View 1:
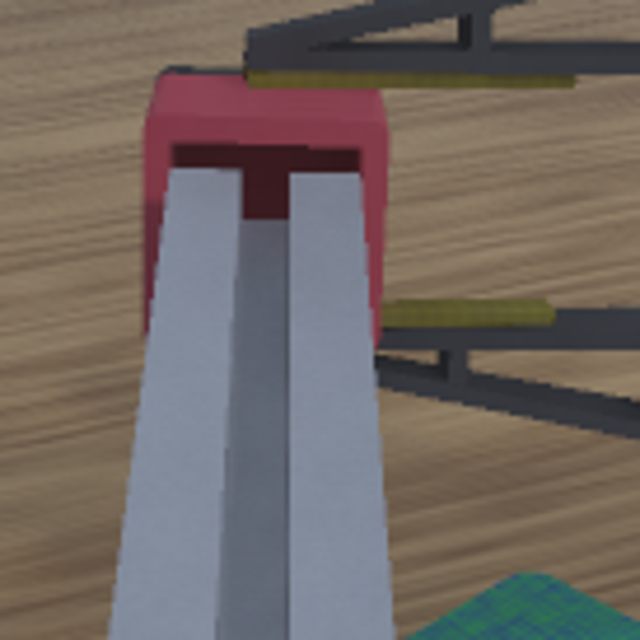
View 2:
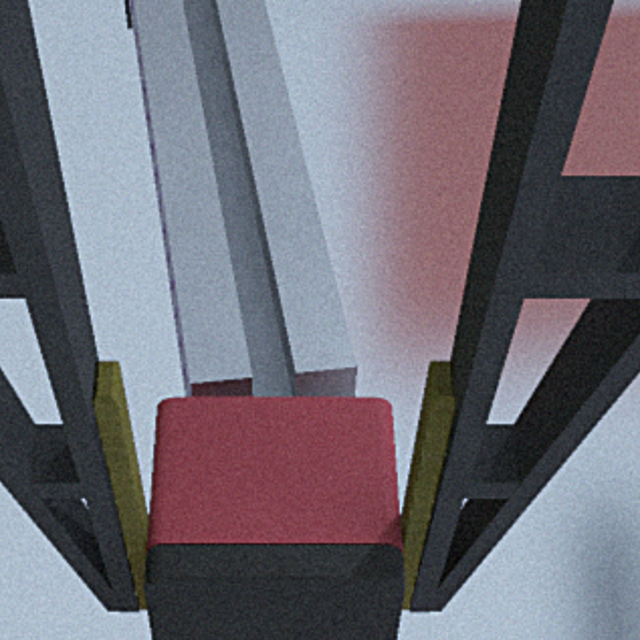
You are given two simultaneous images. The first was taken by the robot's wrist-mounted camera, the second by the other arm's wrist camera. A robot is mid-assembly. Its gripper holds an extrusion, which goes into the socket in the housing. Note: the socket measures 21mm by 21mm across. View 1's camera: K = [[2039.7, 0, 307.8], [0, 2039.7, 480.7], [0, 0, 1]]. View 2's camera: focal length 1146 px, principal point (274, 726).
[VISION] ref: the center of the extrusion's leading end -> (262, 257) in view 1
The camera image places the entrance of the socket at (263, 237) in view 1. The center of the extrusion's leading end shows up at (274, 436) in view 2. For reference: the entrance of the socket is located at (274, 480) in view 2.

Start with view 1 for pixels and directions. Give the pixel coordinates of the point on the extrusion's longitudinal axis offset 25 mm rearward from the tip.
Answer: (259, 367)
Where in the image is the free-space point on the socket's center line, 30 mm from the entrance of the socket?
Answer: (261, 325)
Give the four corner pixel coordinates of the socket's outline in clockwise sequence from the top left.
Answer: (169, 141), (362, 147), (354, 330), (167, 324)
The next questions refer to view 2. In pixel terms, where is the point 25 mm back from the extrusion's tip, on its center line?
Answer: (248, 303)
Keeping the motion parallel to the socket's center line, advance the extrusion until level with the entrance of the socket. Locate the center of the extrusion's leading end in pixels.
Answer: (274, 480)
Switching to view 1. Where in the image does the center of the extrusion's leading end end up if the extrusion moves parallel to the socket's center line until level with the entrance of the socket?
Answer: (263, 238)
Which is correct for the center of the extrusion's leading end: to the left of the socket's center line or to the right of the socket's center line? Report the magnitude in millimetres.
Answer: 0.0 mm
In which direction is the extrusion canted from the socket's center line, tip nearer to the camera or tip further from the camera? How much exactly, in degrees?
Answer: 8° nearer
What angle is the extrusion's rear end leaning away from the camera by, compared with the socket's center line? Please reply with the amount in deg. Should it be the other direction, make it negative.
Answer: 8
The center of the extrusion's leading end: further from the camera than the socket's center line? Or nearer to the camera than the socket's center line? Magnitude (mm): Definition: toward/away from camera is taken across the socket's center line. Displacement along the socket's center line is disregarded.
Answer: 0.0 mm
